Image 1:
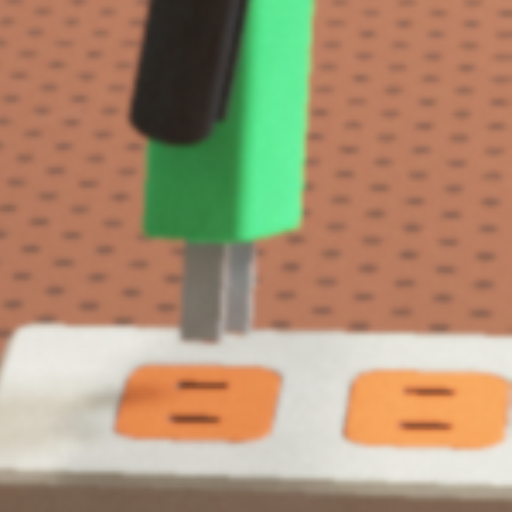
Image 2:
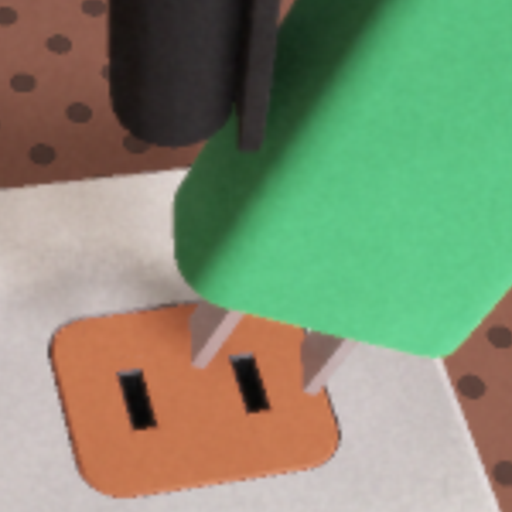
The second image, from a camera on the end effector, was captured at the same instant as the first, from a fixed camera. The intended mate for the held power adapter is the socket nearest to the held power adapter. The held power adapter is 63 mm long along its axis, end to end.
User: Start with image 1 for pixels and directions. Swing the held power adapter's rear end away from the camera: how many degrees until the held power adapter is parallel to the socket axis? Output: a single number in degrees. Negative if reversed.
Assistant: -16
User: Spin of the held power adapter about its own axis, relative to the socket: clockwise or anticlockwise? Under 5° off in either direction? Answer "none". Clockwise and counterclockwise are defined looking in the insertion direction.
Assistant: clockwise
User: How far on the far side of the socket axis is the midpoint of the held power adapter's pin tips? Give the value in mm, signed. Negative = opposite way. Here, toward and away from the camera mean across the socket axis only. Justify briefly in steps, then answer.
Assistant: Image 1: tip at [215, 338], socket at [198, 402]
Image 2: tip at [251, 358], socket at [193, 391]
Let g be the gap along the axis, d the offset away from image 1's camera, and s the offset to the right in image 1
s ≈ 2.4 mm
In image 1 it looks 9.4 mm out along the axis: 0.92 g + 0.4 d = 9.4
In image 2 it looks 5.0 mm across the axis (right is positive): 0.85 d + 0.52 s = 5.0
Solving: g = 8.3 mm, d = 4.4 mm
Final answer: 4.4
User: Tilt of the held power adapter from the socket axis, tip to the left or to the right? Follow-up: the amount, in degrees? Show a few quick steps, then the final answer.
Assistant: Tip at [215, 338]
30 mm back along its center line: [226, 136]
If it were straight, that would be at [216, 147]
The difference has a component of 9.6 px to the right
At about 6.93 px/mm, that's 9.6 / 6.93 = 1.4 mm
Its rear end leans asin(1.4 / 30) = 3° that way, so its tip points to the left
Final answer: 3° left
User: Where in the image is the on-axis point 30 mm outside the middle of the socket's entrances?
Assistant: [199, 212]
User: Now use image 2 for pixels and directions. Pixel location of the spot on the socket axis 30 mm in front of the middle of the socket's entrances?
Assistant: [236, 220]
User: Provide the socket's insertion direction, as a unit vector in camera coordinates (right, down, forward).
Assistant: [-0.11, 0.65, 0.75]
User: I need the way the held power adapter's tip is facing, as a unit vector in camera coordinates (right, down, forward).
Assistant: [-0.37, 0.64, 0.68]
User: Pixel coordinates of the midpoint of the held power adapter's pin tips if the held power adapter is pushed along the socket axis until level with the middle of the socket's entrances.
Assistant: [239, 400]
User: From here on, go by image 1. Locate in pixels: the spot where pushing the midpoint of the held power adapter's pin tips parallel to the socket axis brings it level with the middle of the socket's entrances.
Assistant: [214, 390]
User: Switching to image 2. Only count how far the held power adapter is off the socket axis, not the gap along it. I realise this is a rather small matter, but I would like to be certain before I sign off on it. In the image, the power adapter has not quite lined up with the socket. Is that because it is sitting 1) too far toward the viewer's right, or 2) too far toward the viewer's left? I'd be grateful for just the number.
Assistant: 1
